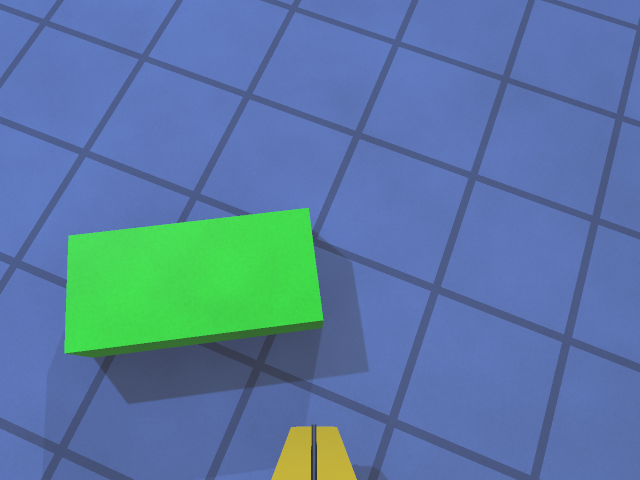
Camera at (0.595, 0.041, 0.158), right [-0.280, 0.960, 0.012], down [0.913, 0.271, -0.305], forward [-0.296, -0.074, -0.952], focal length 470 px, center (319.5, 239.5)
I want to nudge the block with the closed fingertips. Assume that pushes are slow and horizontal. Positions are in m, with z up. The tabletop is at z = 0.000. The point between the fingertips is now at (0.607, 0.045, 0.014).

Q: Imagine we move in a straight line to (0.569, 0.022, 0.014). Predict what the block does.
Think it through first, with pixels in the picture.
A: The push goes from (314, 436) to (279, 289).
In the picture, it goes mostly up.
The center of mass is at (199, 283). Projected to the push's height, it's at (196, 280).
The push's line passes right of the center of mass.
Pushing up, right of the center of mass, turns it counterclockwise.
Answer: It slides, and turns counterclockwise by about 15° (seen from above).

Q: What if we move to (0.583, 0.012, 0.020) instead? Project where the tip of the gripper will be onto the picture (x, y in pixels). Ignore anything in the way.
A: (229, 318)

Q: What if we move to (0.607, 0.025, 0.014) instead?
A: (247, 415)
